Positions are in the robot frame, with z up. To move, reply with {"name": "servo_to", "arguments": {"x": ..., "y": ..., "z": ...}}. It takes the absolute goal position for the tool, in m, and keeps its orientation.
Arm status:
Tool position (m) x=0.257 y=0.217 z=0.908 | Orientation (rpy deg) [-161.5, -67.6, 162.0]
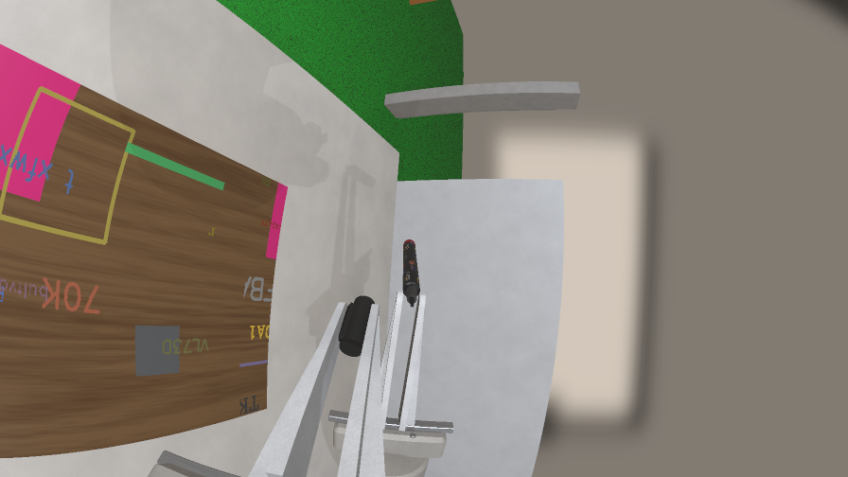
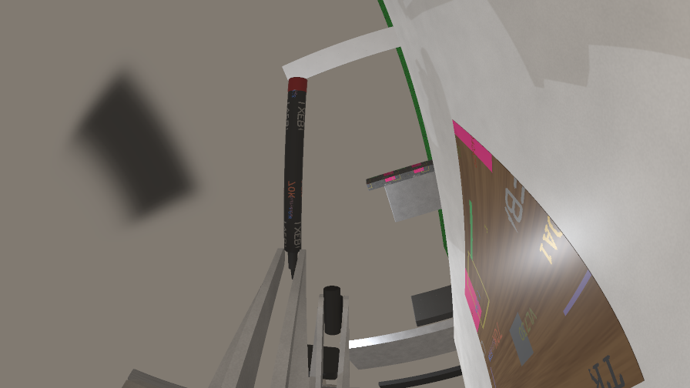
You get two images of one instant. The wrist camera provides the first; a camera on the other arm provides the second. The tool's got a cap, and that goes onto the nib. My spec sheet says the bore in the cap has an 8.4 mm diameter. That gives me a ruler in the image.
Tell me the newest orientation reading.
[-161.5, -67.6, 162.0]
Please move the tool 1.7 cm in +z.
{"name": "servo_to", "arguments": {"x": 0.257, "y": 0.217, "z": 0.925}}
